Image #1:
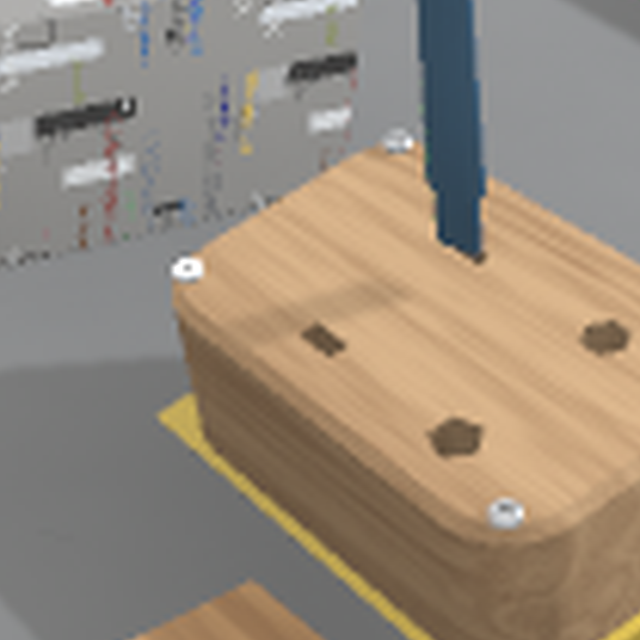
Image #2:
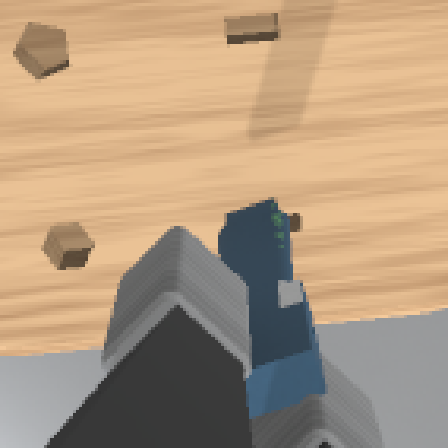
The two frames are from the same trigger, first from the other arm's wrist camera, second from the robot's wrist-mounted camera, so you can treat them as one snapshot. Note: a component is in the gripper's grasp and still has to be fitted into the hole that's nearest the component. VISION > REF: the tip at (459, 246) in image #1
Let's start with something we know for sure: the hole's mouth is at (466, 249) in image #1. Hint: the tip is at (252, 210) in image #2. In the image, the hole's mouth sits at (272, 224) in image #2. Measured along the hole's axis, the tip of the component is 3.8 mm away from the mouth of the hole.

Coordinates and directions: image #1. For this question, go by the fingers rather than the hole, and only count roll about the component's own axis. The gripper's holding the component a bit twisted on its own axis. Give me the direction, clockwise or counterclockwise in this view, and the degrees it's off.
Clockwise, 28°
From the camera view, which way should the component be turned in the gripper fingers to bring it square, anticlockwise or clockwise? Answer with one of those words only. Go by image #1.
anticlockwise
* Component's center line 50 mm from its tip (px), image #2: (260, 325)
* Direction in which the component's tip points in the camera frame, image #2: [-0.03, -0.20, 0.98]
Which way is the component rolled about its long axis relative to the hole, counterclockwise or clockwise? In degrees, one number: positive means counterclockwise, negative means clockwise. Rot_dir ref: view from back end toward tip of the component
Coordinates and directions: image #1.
+13
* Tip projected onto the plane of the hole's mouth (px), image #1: (461, 267)
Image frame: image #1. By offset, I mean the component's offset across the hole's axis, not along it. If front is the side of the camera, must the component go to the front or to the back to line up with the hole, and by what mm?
To the back, 3.9 mm.
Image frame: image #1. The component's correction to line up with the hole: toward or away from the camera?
Away
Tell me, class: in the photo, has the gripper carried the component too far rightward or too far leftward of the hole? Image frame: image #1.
It has carried it too far leftward.
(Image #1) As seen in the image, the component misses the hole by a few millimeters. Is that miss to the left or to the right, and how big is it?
To the left, 0.9 mm
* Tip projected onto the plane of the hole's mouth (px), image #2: (251, 203)
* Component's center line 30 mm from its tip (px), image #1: (448, 65)
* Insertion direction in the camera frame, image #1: [0.22, 0.64, 0.73]
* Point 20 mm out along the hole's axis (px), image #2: (276, 264)
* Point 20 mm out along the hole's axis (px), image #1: (459, 135)
